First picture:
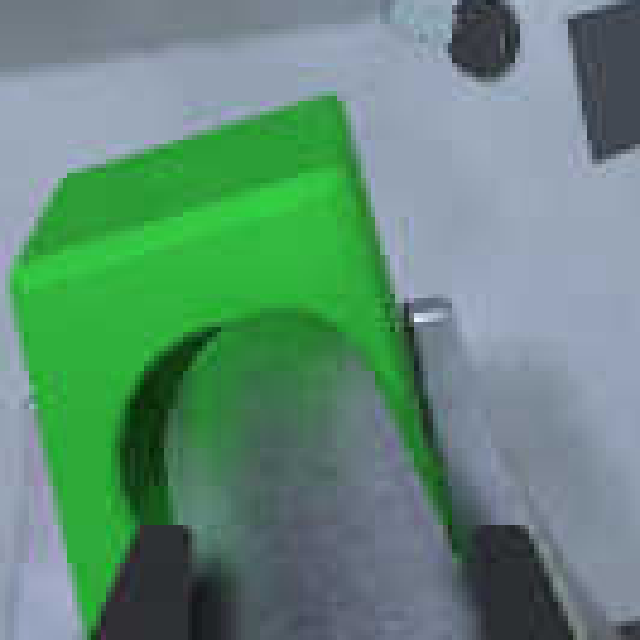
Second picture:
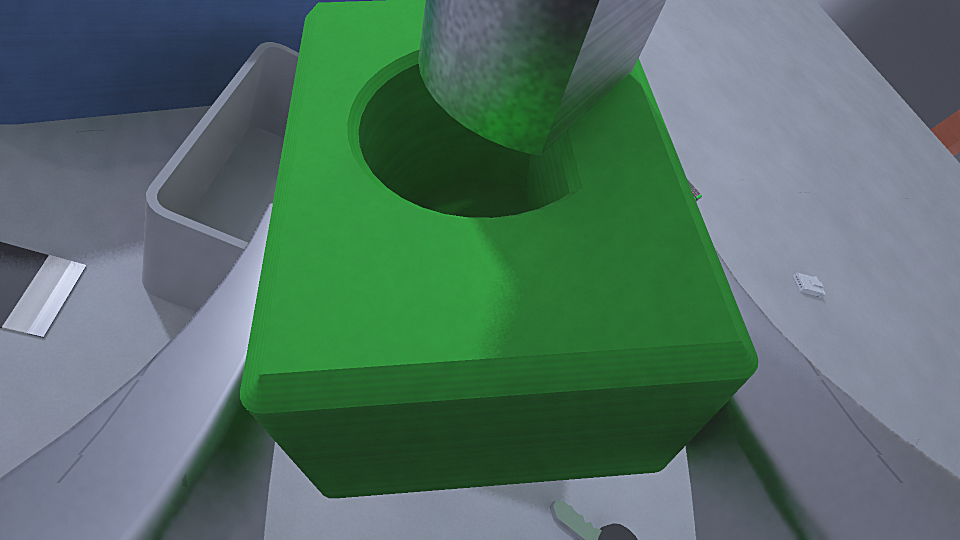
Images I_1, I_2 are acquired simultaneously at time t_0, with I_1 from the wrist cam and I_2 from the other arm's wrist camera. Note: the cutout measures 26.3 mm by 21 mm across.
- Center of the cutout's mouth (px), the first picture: (233, 459)
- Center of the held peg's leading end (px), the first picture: (275, 431)
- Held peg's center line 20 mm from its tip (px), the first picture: (305, 541)
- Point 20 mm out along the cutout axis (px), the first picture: (218, 587)
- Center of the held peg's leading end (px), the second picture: (535, 75)
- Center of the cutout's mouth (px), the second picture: (481, 117)
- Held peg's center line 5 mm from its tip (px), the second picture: (548, 32)
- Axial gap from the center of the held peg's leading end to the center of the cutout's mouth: 2.8 mm
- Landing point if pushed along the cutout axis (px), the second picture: (532, 97)
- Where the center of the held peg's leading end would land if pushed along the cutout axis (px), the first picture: (276, 416)
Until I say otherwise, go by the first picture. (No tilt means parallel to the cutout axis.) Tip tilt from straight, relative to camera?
4° away from the camera.
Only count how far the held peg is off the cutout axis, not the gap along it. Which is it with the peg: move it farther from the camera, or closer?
Move it farther from the camera, 4.8 mm.
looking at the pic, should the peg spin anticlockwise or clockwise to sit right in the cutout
anticlockwise
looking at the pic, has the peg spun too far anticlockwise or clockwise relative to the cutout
clockwise
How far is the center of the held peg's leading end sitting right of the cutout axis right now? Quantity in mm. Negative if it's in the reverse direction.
+4.5
